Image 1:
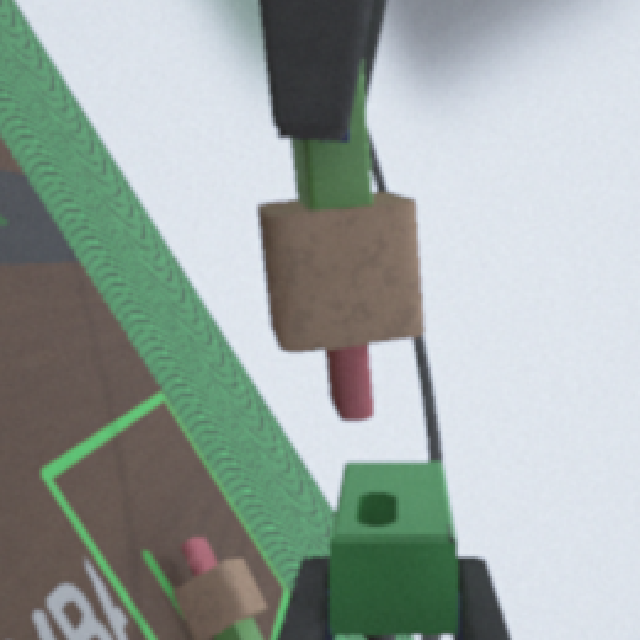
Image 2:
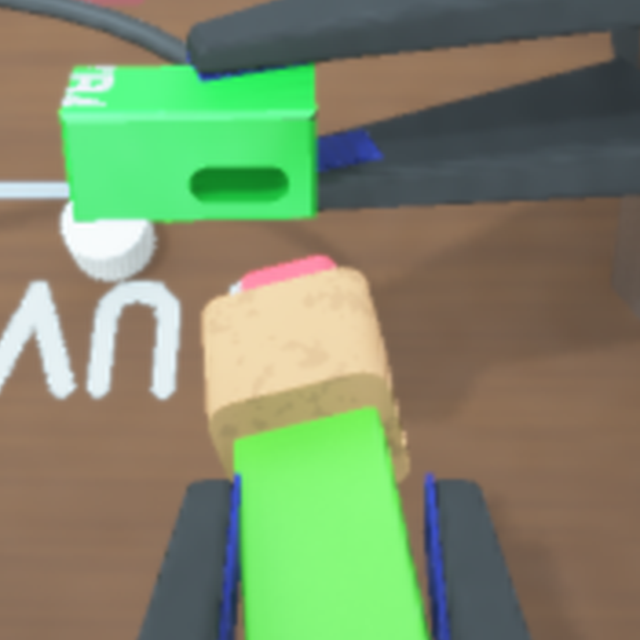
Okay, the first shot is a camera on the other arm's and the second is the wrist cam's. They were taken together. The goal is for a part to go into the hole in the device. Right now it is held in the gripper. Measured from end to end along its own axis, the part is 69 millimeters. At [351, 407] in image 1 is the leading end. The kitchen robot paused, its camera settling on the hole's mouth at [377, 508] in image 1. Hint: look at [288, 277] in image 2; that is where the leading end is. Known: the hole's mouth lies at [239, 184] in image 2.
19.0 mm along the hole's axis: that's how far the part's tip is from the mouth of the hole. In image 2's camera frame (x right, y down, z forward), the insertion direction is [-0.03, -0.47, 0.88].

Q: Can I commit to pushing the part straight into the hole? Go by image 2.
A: No. Tilt the part's tail end 5.3 degrees to the left and 4.1 degrees nearer to the camera, pivoting on its leading end. Twist it 12.5 degrees clockwise, as seen from its tail end. Shift the part 8 mm to the left and 3 mm nearer to the camera. Then slide it straight in.
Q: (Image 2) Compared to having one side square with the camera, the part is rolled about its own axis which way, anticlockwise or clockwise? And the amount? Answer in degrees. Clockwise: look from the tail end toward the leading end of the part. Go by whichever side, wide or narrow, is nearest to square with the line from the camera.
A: 7.3 degrees anticlockwise
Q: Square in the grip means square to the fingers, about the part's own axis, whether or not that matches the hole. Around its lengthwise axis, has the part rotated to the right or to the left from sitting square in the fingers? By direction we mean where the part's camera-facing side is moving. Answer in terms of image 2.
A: Left
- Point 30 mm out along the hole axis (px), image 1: [376, 329]
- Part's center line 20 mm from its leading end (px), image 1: [340, 280]
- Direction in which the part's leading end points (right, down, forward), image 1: [0.08, 0.97, 0.23]
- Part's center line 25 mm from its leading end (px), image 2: [306, 407]
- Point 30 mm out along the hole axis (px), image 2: [231, 305]
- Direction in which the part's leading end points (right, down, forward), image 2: [-0.12, -0.54, 0.84]
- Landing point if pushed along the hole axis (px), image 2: [287, 204]
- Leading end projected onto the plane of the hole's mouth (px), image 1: [352, 525]
